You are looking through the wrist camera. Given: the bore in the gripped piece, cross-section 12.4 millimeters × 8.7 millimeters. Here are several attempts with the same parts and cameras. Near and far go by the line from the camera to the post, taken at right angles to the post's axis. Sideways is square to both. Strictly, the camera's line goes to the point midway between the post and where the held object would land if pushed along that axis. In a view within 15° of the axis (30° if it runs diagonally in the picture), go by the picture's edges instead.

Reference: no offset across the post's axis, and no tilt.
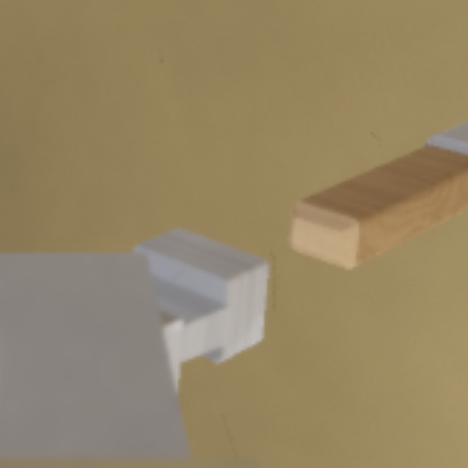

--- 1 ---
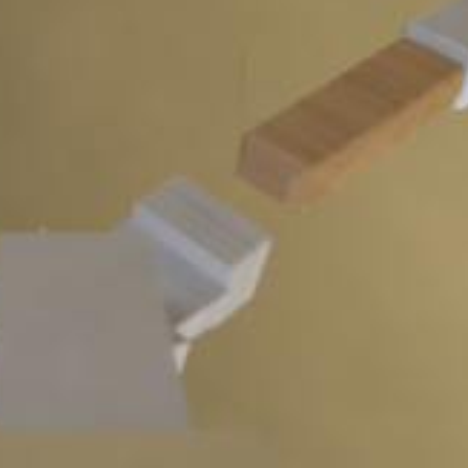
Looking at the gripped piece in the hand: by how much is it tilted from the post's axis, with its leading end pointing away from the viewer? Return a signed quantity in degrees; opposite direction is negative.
2
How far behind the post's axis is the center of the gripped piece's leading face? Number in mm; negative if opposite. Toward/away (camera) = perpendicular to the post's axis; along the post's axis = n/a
2.9
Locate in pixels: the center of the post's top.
(264, 177)

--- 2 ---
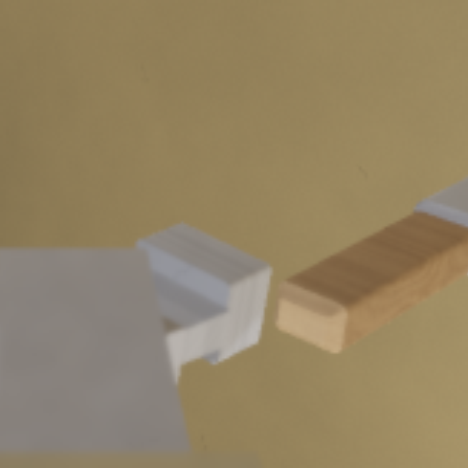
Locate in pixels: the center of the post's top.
(302, 321)

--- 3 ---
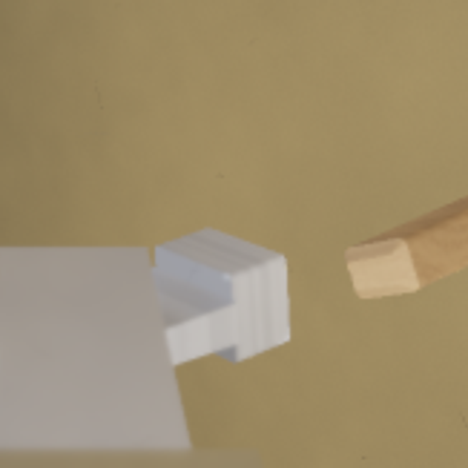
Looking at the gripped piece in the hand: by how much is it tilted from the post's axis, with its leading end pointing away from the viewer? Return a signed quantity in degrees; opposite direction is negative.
-7
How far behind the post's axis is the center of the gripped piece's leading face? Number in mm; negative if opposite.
-3.0
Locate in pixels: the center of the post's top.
(372, 273)

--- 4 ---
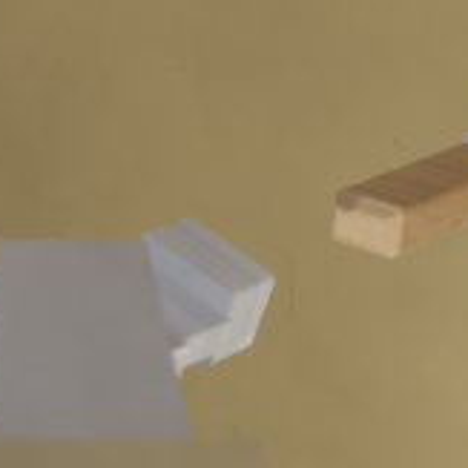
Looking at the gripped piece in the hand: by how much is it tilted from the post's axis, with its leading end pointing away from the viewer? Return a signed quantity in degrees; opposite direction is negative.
-1
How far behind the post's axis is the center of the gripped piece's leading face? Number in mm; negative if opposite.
4.2
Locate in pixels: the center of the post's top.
(358, 226)

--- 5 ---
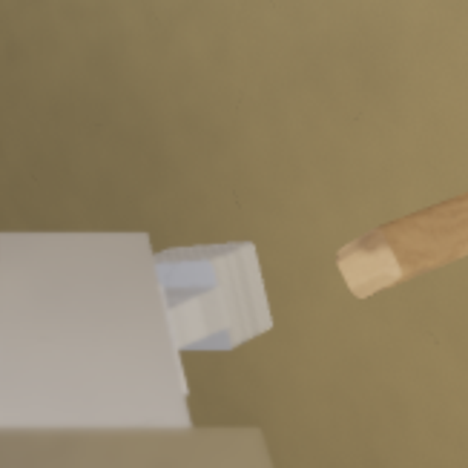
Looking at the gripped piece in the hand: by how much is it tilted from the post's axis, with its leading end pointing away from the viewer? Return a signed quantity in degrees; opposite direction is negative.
15
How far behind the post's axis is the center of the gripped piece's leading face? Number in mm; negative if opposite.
0.2
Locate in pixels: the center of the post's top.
(358, 268)
